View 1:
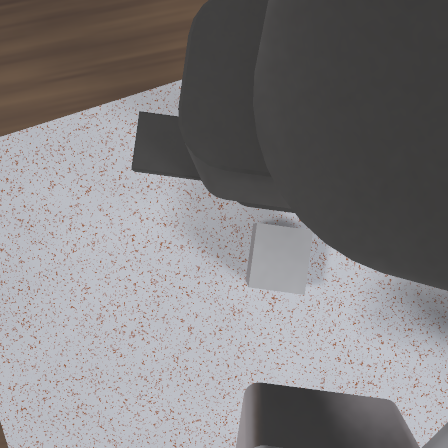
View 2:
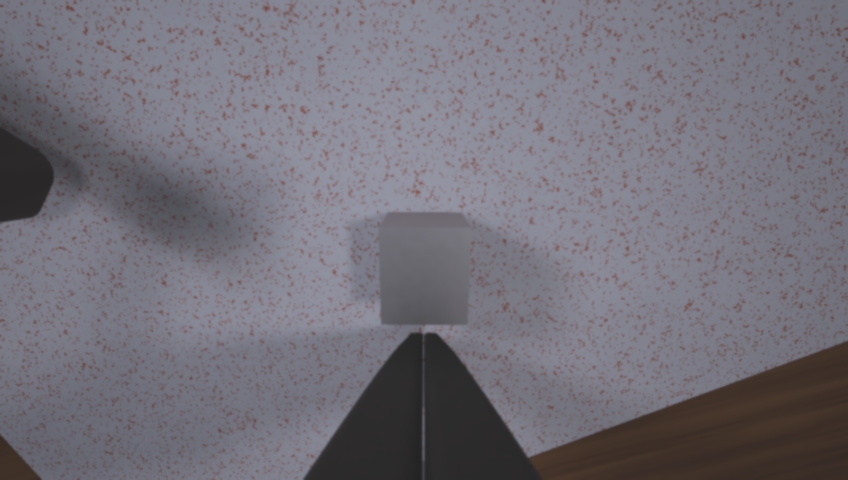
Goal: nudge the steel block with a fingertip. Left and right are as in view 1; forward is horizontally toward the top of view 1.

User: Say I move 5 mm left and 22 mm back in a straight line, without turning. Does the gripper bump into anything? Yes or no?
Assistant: Yes
